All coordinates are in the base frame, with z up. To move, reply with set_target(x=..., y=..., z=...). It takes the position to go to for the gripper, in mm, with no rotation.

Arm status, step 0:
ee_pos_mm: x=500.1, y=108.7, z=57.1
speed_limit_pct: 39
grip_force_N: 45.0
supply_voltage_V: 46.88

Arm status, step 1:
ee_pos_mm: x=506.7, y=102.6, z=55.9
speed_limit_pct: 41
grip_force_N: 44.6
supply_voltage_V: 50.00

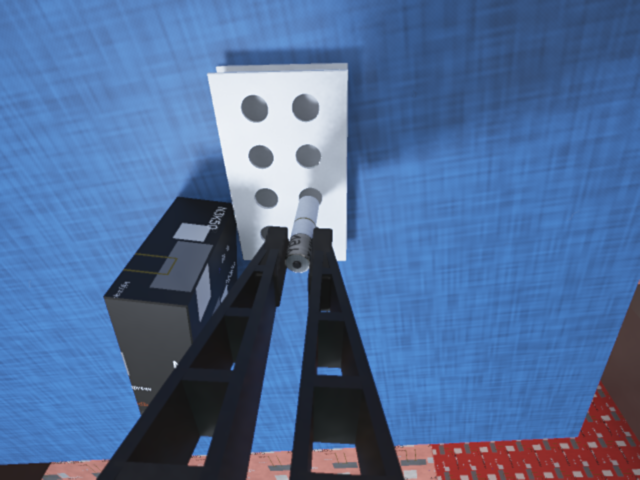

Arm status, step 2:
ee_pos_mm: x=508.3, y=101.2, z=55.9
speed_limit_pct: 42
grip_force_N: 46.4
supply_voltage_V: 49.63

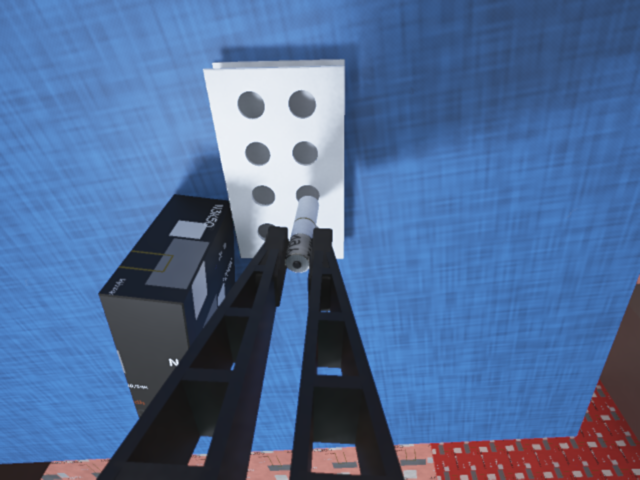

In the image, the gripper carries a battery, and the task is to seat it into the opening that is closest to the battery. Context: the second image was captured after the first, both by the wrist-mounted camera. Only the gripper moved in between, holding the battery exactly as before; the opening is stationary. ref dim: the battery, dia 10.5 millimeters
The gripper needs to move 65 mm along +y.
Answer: set_target(x=508.3, y=166.2, z=55.9)
